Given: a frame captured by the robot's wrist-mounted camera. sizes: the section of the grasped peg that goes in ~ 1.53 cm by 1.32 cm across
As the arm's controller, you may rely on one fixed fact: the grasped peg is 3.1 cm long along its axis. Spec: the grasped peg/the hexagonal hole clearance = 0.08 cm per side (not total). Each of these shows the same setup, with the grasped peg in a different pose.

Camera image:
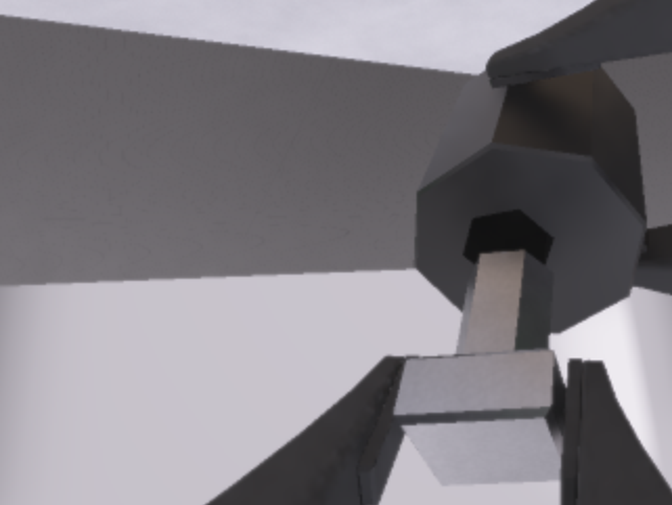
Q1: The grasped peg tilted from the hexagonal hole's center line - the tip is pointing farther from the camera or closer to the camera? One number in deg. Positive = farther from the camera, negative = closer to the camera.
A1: -13

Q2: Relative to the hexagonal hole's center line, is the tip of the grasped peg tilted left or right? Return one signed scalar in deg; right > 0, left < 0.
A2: -3

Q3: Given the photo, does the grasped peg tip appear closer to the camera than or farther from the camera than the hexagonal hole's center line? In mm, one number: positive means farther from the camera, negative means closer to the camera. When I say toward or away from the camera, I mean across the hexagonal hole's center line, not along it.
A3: +2.5
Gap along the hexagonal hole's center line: 4.1 mm

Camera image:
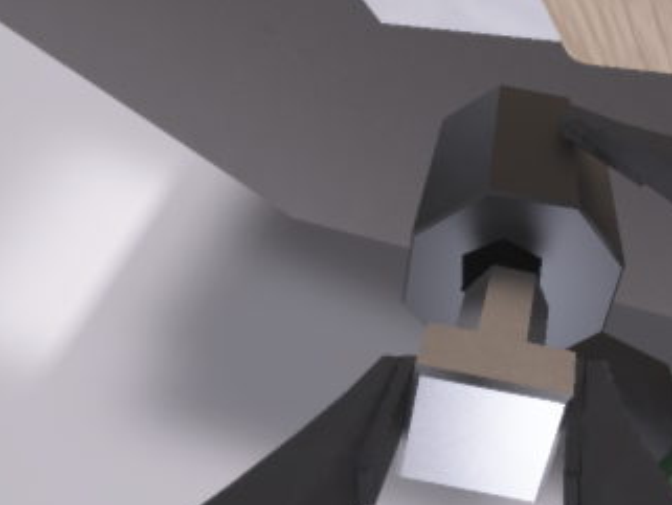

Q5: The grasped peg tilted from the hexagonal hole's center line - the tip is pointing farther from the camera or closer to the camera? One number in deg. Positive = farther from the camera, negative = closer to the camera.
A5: +3

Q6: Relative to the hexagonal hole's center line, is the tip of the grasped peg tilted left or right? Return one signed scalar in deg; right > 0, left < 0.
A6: +5

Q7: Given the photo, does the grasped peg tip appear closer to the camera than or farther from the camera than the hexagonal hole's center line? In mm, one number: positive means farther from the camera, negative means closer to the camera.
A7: -0.8
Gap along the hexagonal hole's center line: 7.0 mm

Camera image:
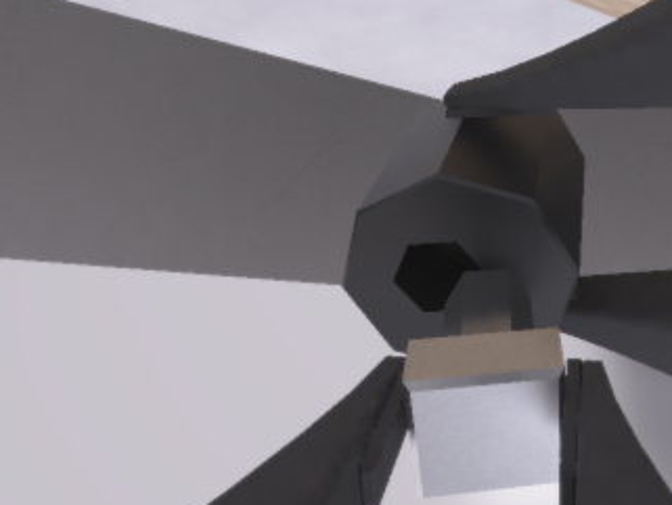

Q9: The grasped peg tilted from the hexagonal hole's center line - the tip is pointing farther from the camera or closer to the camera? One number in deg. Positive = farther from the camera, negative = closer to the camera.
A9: +4

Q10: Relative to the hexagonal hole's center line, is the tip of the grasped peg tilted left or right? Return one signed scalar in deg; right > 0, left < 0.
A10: -8

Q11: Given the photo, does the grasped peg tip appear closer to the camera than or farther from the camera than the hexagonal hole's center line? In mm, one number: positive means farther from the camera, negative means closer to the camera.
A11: +0.9
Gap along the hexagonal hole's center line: 1.3 mm

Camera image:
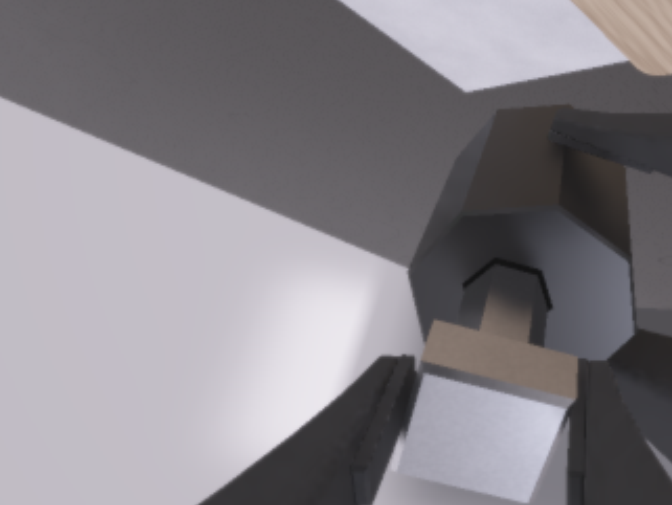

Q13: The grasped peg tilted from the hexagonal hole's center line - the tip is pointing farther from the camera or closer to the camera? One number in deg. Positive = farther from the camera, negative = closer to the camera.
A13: 0

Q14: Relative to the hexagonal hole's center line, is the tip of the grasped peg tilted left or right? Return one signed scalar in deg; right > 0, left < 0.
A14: 0

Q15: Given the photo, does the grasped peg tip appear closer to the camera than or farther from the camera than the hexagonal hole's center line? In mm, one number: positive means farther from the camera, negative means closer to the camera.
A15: -0.4
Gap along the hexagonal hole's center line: 0.8 mm

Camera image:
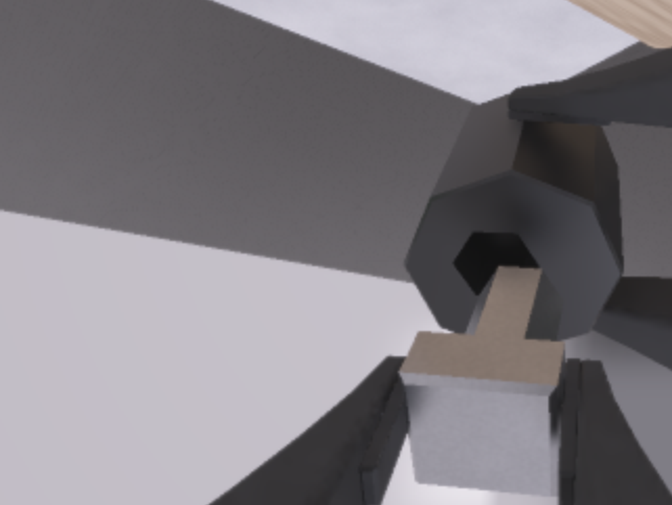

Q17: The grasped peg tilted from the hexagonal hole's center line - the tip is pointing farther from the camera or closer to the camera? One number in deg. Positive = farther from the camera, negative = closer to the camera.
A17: -2

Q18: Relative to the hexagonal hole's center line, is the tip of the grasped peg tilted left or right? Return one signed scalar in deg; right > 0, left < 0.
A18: +4

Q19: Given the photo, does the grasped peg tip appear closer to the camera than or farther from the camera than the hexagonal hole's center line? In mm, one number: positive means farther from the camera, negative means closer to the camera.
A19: -2.8
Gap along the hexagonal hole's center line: 11.5 mm

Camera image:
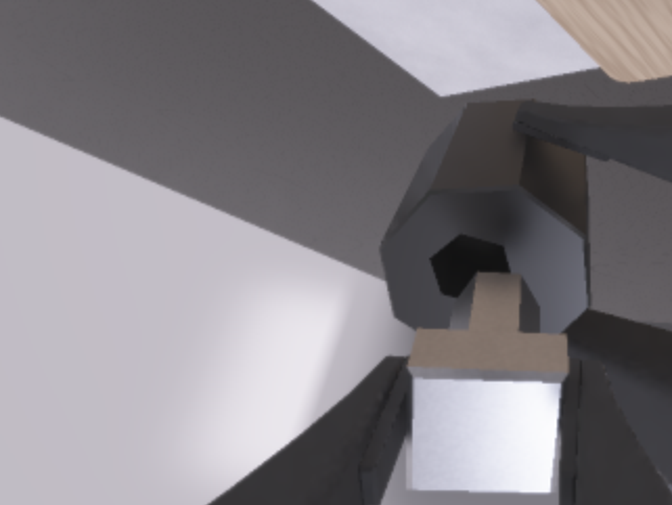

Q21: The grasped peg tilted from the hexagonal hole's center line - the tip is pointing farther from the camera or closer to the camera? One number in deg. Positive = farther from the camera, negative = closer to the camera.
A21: +3

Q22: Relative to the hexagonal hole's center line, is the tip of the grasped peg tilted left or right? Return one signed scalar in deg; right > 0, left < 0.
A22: -3

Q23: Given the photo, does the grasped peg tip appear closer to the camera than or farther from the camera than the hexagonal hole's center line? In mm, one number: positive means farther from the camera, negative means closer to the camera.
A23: -2.5
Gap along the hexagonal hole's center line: 11.5 mm

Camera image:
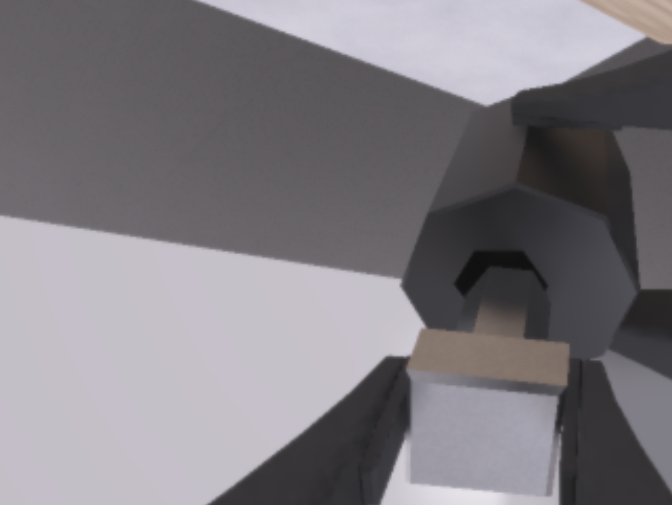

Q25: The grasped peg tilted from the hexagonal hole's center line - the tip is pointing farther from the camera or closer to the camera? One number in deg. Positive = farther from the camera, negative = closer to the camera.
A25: 0

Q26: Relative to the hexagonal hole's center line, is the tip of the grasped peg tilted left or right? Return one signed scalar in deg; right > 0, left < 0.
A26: 0

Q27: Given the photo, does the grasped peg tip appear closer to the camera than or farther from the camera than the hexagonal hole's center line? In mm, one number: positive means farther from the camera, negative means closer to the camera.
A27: +1.5
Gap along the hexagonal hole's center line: 1.1 mm

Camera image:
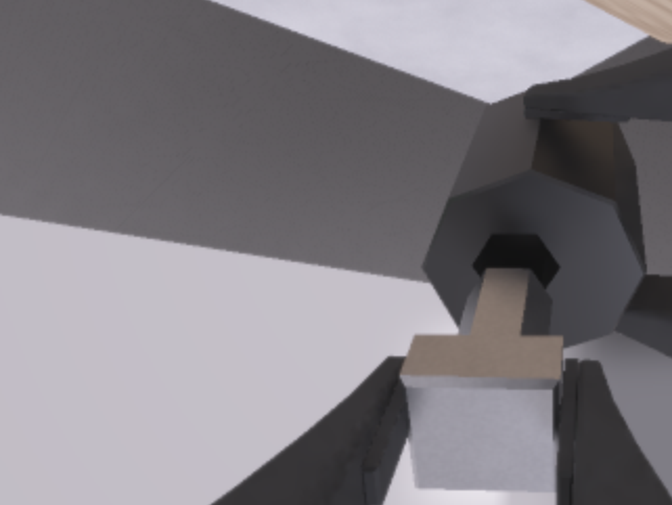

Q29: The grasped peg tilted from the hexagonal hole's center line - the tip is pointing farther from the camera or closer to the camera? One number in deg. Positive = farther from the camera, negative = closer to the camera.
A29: 0

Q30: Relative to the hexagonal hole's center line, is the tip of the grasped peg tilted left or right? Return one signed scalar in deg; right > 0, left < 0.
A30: 0

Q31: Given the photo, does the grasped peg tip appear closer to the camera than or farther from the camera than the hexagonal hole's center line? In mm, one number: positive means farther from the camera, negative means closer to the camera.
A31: 0.0
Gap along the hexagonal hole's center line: 9.2 mm
